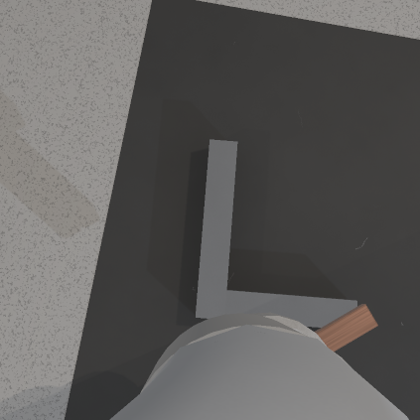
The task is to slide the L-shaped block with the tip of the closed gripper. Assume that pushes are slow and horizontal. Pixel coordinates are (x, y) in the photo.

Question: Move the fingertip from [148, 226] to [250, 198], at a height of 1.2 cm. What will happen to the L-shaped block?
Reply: It slides, and turns clockwise by about 30° (seen from above).
